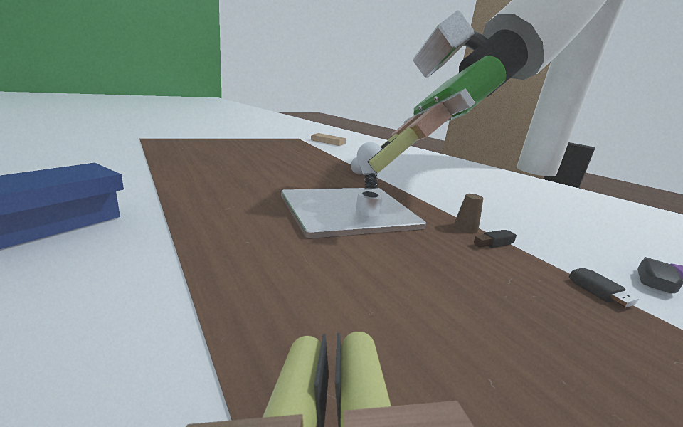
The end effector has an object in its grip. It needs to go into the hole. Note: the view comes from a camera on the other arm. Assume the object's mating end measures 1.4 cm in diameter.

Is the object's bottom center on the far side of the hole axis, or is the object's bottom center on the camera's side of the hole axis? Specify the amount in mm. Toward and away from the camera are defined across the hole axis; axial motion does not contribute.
Unclear from this view: probably between 7.0 mm to the camera's side and 5.0 mm to the far side. A closer look or another angle would help.
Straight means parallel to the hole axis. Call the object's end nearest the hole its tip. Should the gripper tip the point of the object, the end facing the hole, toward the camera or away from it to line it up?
Away from it
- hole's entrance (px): (370, 194)
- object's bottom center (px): (371, 189)
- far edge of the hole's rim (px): (370, 191)
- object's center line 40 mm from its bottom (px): (369, 143)
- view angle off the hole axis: 71°
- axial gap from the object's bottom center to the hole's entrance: 4.7 mm
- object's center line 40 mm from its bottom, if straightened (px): (378, 143)
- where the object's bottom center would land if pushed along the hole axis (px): (370, 194)
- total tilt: 19°
